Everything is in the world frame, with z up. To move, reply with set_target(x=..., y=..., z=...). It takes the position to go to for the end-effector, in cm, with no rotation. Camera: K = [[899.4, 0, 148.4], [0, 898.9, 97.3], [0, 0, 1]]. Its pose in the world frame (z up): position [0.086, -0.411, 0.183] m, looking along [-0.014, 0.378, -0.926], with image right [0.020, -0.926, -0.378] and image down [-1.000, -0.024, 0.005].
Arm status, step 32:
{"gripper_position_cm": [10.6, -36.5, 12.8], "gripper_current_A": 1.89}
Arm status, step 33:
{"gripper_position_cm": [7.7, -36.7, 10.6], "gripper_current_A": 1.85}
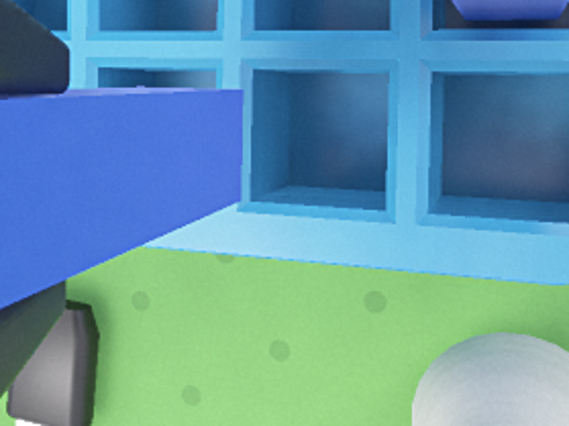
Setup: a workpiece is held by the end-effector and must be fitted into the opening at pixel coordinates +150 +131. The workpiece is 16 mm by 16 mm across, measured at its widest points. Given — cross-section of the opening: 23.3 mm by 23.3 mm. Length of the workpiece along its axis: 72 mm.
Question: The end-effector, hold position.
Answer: set_target(x=7.7, y=-36.7, z=10.6)
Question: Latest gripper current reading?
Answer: 1.85 A
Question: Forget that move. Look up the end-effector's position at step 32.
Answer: [10.6, -36.5, 12.8]
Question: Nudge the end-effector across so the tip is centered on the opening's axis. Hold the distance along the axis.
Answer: set_target(x=7.7, y=-35.0, z=10.6)
